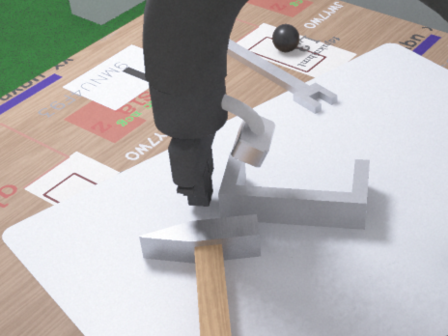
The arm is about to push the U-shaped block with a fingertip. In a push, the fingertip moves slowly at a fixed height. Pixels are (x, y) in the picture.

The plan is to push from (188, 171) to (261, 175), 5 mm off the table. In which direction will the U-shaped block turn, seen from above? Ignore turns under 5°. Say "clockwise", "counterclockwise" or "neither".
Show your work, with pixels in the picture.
In the picture, it goes mostly right.
The center of mass is at (294, 197). Projected to the push's height, it's at (294, 206).
The push's line passes above the center of mass.
Pushing right, above the center of mass, turns it clockwise.
Answer: clockwise
